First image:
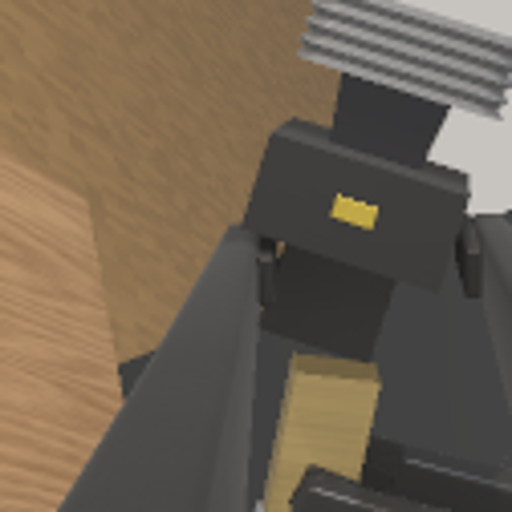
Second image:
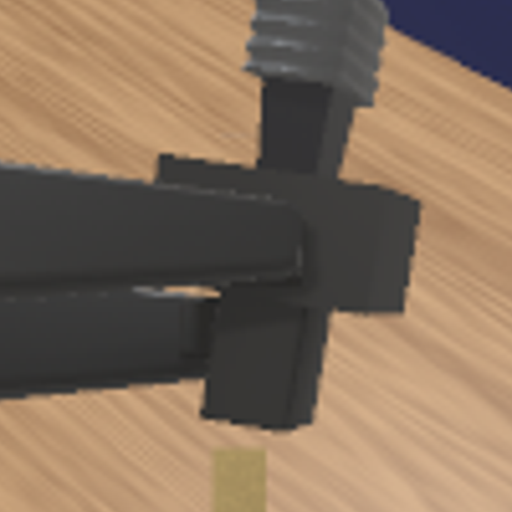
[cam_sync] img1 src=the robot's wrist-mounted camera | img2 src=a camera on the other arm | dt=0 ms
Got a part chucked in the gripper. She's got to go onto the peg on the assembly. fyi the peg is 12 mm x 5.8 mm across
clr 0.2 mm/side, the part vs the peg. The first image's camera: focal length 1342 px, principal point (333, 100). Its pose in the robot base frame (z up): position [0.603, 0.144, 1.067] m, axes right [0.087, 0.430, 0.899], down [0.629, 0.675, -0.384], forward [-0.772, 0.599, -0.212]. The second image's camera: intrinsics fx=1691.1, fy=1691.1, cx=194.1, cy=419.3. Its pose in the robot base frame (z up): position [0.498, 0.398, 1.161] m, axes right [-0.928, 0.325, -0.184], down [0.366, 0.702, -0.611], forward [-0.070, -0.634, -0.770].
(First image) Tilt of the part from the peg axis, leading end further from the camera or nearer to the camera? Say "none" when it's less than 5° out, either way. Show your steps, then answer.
If it were straight, the part would be seen about 64° from end-on
It's seen about 75° from end-on
Its back end leans 75 - 64 = 11° further from the camera, so its leading end points nearer to the camera
Answer: Nearer

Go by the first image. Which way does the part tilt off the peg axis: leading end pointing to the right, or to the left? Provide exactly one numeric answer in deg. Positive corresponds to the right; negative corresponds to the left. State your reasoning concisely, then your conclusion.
Leading end at (316, 337)
30 mm back along its center line: (381, 137)
If it were straight, that would be at (357, 139)
The difference has a component of 22.8 px to the right
At about 7.32 px/mm, that's 22.8 / 7.32 = 3.1 mm
Its back end leans asin(3.1 / 30) = 6° that way, so its leading end points to the left
Answer: -6

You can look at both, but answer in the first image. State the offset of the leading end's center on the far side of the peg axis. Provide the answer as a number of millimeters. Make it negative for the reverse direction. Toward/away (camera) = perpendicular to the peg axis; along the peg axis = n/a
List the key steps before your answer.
The first image: leading end at (316, 337), peg at (336, 367)
The second image: leading end at (258, 421), peg at (238, 447)
Let g be the gap along the axis, d the offset away from the first image's camera, and s the offset to the right in the first image
s ≈ -3.6 mm
In the first image it looks 3.5 mm out along the axis: 0.89 g + 0.45 d = 3.5
In the second image it looks 2.3 mm across the axis (right is positive): 0.99 d - 0.17 s = 2.3
Solving: g = 3.1 mm, d = 1.7 mm
Answer: 1.7

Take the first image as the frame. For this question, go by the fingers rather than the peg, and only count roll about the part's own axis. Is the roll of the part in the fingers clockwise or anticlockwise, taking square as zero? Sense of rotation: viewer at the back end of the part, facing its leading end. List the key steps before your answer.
Across its leading end, its midline runs from (262, 319) to (371, 356)
Square in the fingers, that would run from (261, 321) to (371, 354)
So it's rolled about 6° clockwise
Answer: Clockwise

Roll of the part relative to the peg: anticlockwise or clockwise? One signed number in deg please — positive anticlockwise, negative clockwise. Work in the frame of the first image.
-15

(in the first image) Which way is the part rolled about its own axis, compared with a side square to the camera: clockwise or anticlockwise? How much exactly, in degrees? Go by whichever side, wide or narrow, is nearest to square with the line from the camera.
Clockwise, 2°

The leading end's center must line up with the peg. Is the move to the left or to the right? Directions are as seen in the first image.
Right

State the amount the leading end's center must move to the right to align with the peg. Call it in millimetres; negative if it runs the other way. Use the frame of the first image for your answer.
3.6
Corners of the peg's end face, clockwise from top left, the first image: (292, 353), (375, 363), (380, 382), (296, 372)
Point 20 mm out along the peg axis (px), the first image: (363, 238)
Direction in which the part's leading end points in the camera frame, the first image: [-0.30, 0.95, 0.10]
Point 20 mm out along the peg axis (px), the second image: (238, 269)
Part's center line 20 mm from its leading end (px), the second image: (286, 246)
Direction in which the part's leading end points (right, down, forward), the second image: [-0.16, 0.98, 0.11]
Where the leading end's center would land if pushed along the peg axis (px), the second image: (258, 448)
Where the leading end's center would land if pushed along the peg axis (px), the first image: (312, 357)

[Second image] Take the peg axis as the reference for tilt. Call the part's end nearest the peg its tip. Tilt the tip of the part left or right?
Right

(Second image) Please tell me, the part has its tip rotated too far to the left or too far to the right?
Too far to the left.

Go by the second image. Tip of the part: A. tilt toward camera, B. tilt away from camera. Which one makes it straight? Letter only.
A

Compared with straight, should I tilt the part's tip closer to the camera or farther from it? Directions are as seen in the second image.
Closer to the camera.
